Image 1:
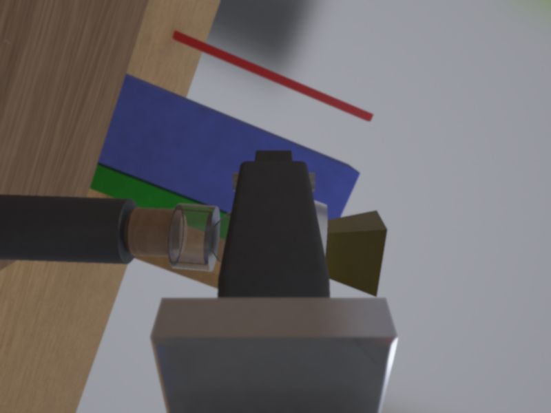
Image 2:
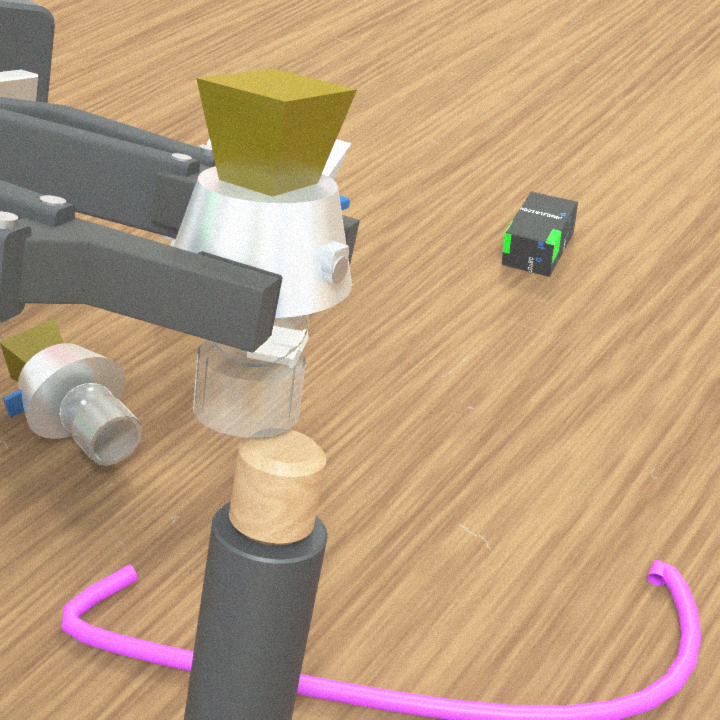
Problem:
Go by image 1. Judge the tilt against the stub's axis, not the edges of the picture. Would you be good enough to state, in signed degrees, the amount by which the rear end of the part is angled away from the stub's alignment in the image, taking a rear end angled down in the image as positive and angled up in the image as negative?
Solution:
+3°

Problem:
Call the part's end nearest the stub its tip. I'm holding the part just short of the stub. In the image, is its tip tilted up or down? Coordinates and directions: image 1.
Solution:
Up

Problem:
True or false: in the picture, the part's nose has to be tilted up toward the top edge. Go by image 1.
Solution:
False

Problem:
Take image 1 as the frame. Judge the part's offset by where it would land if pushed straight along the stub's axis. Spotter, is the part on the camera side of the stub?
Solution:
Yes

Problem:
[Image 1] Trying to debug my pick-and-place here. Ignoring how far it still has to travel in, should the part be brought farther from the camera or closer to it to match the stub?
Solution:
Farther

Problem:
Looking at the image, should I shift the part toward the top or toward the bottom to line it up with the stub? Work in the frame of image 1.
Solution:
Shift it toward the top of the image.

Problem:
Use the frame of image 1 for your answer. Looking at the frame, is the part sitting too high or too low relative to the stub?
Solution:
Too low

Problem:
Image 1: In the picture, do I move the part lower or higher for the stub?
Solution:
Move it higher in the picture.
